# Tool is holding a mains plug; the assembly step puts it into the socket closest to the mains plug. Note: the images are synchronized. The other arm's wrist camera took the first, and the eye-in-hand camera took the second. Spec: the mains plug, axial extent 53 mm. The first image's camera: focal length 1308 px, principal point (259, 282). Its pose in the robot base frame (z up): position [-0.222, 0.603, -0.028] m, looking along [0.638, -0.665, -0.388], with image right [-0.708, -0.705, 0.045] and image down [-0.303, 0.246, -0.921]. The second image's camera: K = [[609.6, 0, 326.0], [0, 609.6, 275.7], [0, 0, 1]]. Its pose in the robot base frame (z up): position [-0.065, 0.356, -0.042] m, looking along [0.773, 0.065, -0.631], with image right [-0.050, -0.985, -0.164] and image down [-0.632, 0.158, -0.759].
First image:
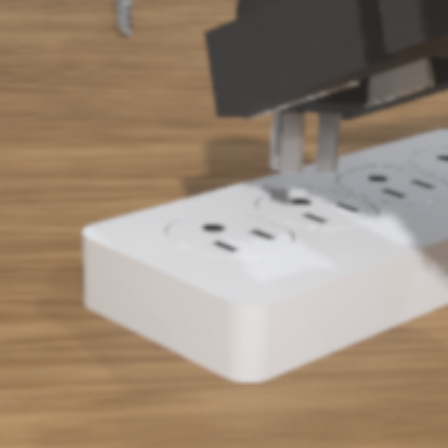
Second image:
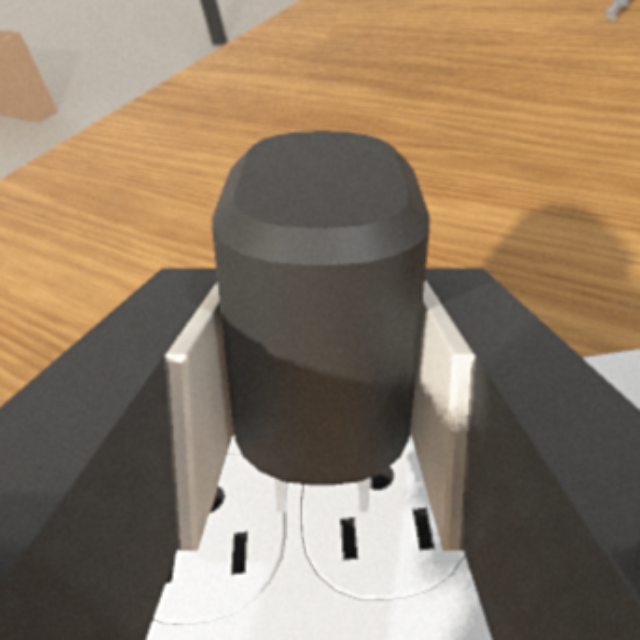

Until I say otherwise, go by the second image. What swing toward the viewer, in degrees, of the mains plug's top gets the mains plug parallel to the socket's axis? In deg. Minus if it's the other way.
7

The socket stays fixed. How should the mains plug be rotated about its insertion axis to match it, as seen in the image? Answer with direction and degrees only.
counterclockwise 2 degrees

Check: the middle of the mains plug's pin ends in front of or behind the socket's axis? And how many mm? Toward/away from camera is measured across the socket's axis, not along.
2.0 mm behind

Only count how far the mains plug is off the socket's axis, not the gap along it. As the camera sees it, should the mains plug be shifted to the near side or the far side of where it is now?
the near side

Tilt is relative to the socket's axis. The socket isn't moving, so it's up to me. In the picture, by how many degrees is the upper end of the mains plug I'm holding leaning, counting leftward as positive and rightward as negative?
-11°

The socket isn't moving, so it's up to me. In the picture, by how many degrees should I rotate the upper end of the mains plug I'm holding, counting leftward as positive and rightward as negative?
11°
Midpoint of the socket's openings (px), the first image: (316, 207)
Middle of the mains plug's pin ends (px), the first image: (294, 171)
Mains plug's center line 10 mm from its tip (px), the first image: (296, 131)
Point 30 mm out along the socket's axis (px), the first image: (324, 96)
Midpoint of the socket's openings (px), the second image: (382, 505)
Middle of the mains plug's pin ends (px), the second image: (322, 471)
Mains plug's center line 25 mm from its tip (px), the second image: (322, 351)
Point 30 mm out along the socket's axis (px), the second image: (360, 397)
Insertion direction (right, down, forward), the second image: [0.16, 0.76, 0.63]
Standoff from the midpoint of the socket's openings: 11.6 mm
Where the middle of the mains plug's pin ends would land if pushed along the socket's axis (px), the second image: (333, 507)
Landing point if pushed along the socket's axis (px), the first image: (291, 213)

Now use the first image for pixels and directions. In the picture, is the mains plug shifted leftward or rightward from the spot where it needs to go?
It's shifted leftward.
